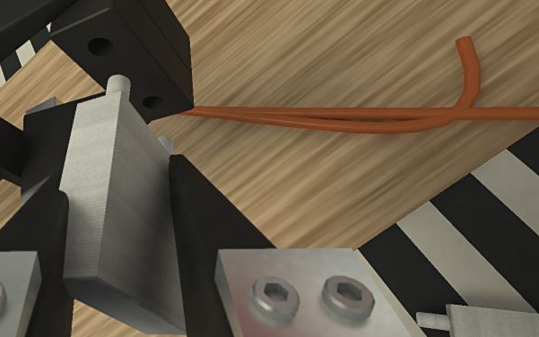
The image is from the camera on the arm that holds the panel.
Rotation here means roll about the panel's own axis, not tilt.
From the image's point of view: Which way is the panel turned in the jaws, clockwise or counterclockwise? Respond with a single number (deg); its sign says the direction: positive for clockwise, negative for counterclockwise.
-28
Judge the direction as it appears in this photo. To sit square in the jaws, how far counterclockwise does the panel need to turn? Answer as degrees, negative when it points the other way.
-28
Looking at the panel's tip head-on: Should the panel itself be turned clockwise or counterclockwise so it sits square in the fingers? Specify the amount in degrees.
Counterclockwise, 28 deg
